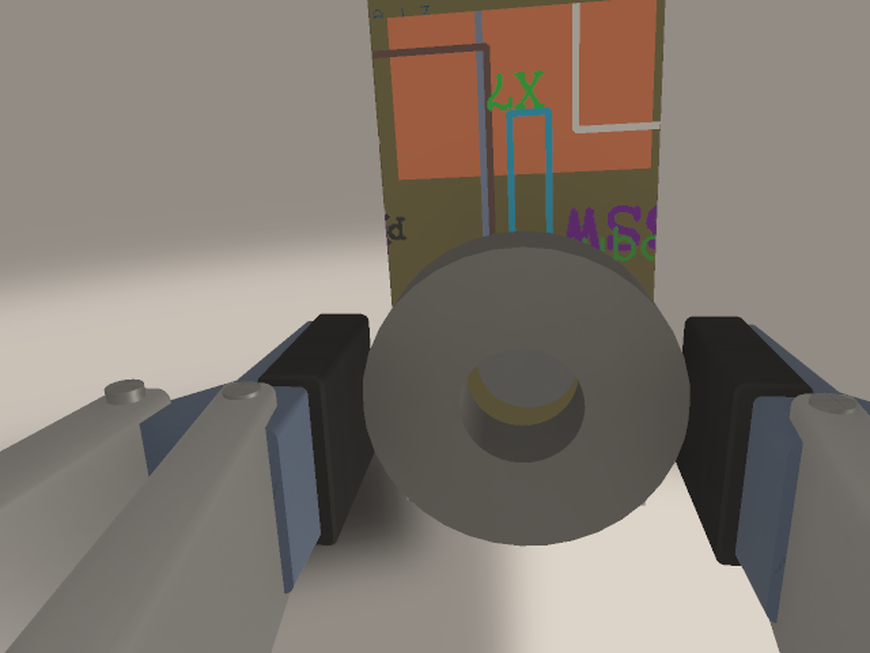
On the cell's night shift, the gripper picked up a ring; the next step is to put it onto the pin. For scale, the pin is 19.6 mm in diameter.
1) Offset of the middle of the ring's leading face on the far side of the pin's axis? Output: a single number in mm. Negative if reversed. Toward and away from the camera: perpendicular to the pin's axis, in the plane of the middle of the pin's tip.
-1.3

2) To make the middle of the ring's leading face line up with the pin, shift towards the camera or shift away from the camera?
Away
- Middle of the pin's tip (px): (527, 361)
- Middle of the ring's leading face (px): (521, 374)
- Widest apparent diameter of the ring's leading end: 292 px
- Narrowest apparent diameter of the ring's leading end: 269 px
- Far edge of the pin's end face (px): (527, 407)
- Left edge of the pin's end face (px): (477, 360)
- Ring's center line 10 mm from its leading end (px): (521, 397)
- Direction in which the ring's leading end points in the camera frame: [0.12, -0.31, 0.94]
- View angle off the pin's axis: 21°
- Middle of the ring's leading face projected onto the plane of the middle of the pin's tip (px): (522, 354)
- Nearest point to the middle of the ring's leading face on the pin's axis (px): (527, 381)
